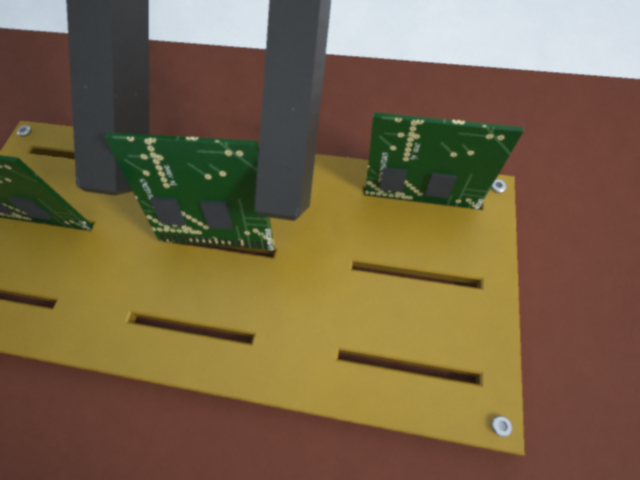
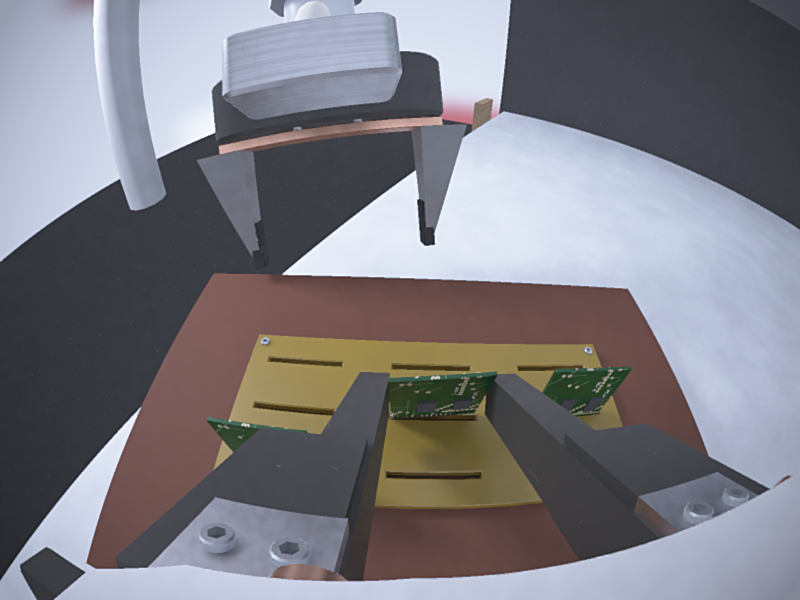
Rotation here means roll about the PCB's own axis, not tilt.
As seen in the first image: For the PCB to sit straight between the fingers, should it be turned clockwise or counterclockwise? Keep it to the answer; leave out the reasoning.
Clockwise
